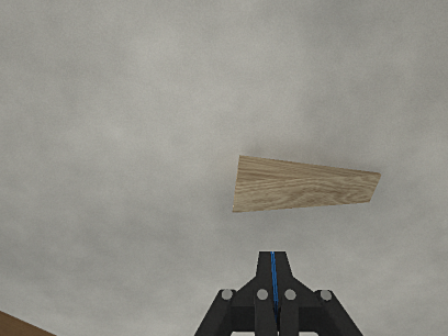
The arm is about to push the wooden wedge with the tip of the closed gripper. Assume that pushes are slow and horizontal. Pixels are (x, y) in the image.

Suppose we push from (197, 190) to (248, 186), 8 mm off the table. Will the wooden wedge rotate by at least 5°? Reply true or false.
false
